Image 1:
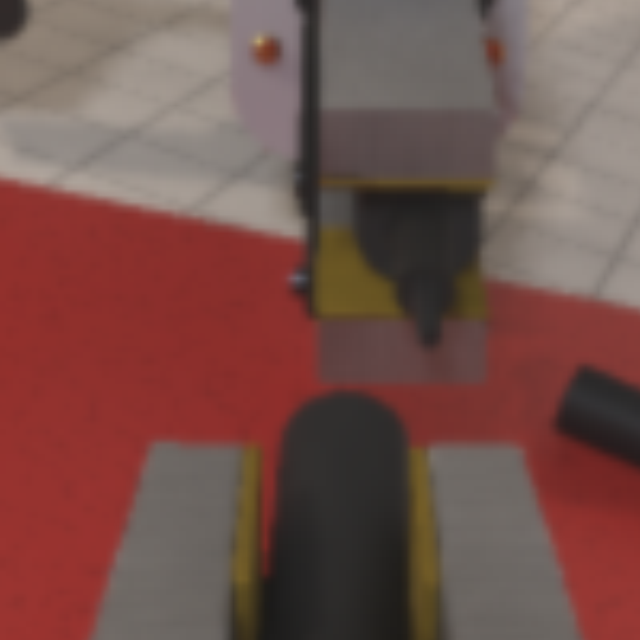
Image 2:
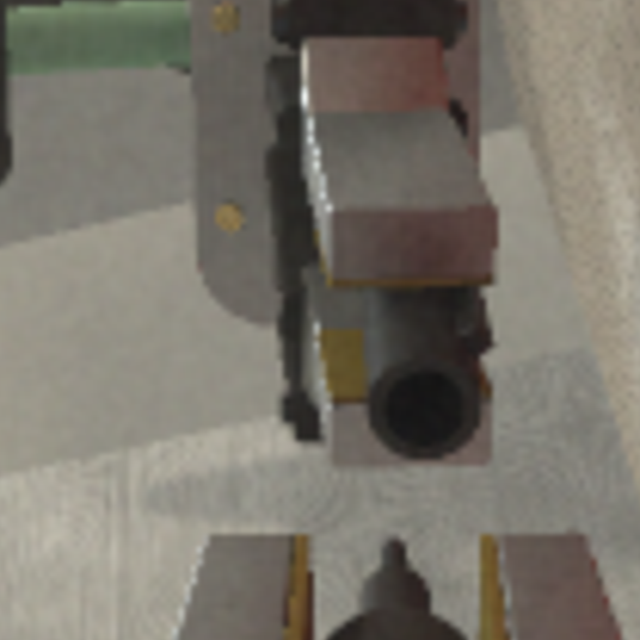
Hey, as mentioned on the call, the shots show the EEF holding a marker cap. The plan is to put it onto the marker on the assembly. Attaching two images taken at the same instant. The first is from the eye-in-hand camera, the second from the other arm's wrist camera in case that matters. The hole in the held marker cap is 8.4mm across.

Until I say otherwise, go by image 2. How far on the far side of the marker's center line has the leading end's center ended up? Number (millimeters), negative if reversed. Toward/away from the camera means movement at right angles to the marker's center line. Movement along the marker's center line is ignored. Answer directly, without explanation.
-8

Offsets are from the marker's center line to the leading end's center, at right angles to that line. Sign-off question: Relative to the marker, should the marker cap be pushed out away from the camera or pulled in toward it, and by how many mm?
Out away from the camera, 8 mm
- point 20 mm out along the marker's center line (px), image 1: (439, 443)
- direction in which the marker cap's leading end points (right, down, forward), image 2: [0.02, 0.35, -0.94]
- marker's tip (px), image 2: (394, 547)

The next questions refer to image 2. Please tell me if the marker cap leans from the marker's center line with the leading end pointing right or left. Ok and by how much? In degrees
right, 1 degree
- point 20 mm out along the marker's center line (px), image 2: (393, 465)
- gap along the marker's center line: 15 mm
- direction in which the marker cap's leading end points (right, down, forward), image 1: [0.04, -0.37, 0.93]
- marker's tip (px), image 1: (429, 339)
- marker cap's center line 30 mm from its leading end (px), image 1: (334, 633)

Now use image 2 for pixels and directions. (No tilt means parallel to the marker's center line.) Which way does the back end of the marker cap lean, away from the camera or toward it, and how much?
Toward the camera, 2 degrees.
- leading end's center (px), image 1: (345, 446)
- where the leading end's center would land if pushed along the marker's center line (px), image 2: (428, 467)
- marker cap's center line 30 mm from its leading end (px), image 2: (413, 306)
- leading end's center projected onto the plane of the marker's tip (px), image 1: (344, 367)
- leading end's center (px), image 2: (425, 408)

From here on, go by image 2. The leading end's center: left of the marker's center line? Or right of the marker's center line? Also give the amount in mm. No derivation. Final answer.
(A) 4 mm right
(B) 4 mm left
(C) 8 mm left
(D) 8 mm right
A

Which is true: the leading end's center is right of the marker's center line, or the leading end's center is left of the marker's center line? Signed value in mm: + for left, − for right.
-4

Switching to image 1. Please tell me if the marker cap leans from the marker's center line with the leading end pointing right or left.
right

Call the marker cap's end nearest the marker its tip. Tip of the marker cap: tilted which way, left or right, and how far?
2° to the right
